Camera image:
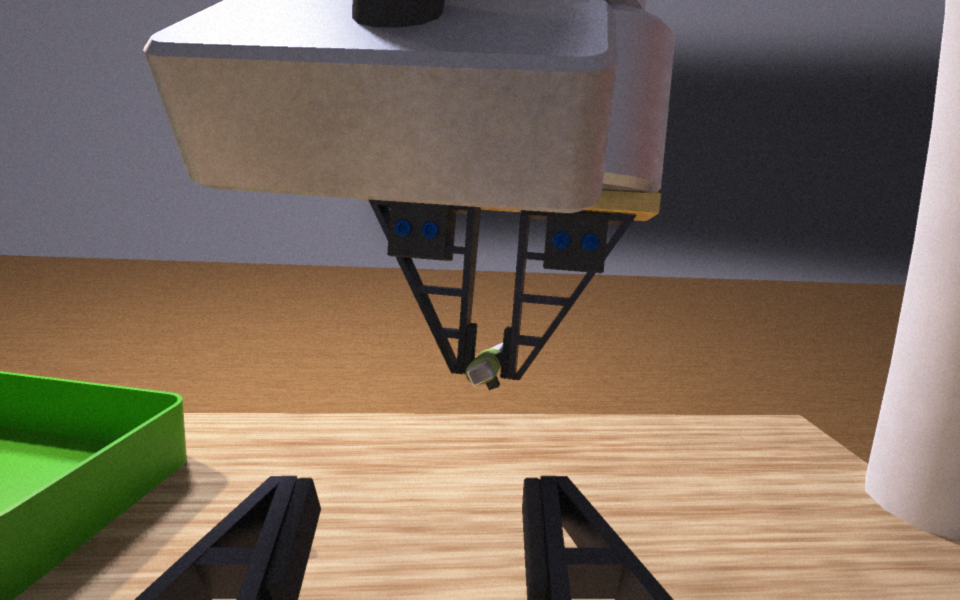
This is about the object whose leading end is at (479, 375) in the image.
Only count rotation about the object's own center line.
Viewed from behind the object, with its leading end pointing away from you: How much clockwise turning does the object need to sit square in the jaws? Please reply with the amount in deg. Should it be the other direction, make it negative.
-30

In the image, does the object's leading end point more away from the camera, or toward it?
toward

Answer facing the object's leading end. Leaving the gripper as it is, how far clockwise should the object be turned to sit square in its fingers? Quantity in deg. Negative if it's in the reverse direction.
30
